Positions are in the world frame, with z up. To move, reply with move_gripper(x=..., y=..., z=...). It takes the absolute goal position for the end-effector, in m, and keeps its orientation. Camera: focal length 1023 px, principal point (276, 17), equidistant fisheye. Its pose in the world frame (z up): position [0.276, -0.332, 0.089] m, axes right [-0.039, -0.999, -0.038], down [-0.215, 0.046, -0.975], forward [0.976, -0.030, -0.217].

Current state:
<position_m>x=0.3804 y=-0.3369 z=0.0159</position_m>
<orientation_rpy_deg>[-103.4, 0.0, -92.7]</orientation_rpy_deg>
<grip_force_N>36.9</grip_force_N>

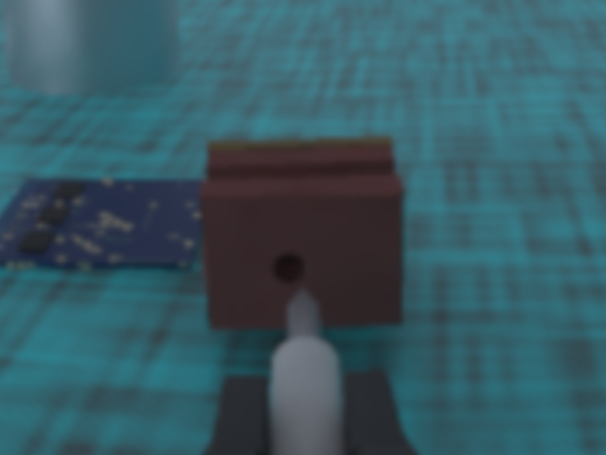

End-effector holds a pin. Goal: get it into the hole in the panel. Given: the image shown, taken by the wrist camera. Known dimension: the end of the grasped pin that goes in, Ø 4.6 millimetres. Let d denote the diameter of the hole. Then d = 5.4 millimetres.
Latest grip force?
36.9 N
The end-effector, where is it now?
x=0.3804 y=-0.3369 z=0.0159
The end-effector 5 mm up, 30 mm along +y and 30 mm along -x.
move_gripper(x=0.3504, y=-0.3069, z=0.0209)
